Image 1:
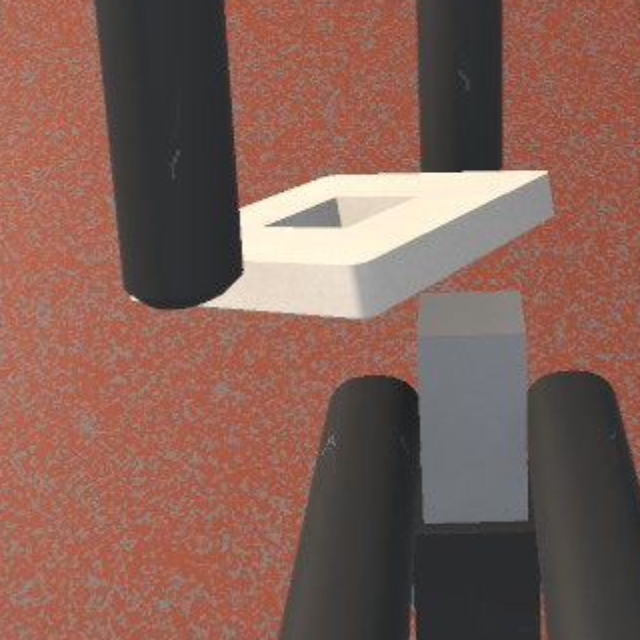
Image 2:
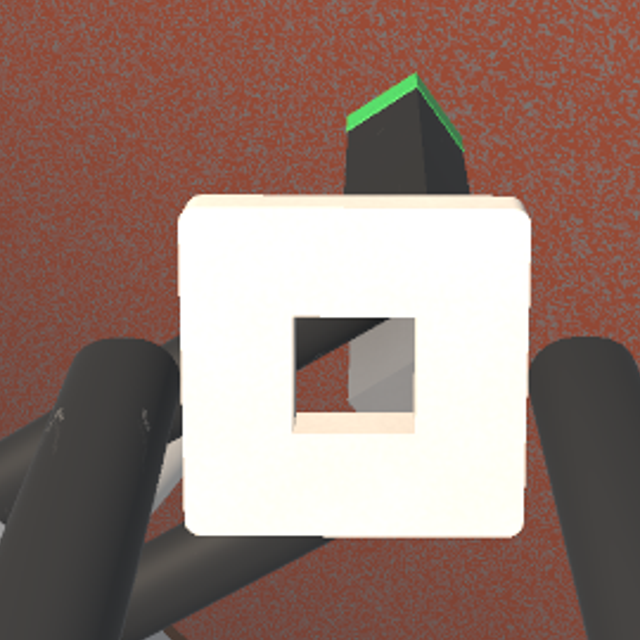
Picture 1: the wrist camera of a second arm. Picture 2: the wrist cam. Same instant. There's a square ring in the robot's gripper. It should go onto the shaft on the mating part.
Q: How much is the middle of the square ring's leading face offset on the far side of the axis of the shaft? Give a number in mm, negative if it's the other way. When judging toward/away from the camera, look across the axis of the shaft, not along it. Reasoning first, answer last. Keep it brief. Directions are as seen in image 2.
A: Image 2: leading end at (355, 356), shaft at (421, 412)
Image 1: leading end at (349, 257), shaft at (470, 312)
Let g be the gap along the axis, d the offset away from image 2's camera, and s the offset to the right in image 2
s ≈ -8.0 mm
In image 2 it looks -6.9 mm out along the axis: 0.55 g + 0.84 d + 0.04 s = -6.9
In image 1 it looks 7.3 mm out along the axis: 0.92 g - 0.22 d + 0.34 s = 7.3
Solving: g = 7.8 mm, d = -12.9 mm
So: -12.9
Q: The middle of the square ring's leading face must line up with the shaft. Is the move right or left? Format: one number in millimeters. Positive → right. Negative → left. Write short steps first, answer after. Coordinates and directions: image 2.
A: Leading end at (355, 356), shaft at (421, 412)
Gap along the axis ≈ 7.8 mm
Pushed straight on, it lands at (356, 323)
Its miss has a component of 63.3 px left
Scale that way ≈ 7.91 px/mm
Offset = 63.3 / 7.91 = 8.0 mm
So: 8.0
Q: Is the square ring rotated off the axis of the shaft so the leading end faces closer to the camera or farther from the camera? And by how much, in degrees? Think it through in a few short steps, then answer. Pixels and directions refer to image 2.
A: If it were straight, the square ring would be seen about 31° from end-on
It's seen about 21° from end-on
Its rear end leans 31 - 21 = 10° closer to the camera, so its leading end points farther from the camera
So: 10° farther
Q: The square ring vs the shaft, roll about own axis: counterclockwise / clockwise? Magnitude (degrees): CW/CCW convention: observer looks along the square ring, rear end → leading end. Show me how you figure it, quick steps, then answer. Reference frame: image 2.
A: Across its leading end, its midline runs from (189, 355) to (521, 357)
Matched to the shaft, that would run from (220, 444) to (494, 266)
So it's rolled about 35° clockwise
So: 35° clockwise
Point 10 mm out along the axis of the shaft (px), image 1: (468, 239)
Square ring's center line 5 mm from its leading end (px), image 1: (342, 219)
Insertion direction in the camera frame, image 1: [0.02, 0.96, 0.27]
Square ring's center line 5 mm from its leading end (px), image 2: (354, 372)
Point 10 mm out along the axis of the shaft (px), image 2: (423, 459)
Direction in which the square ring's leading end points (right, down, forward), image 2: [0.00, -0.17, 0.99]
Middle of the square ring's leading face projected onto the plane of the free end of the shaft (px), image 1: (352, 314)
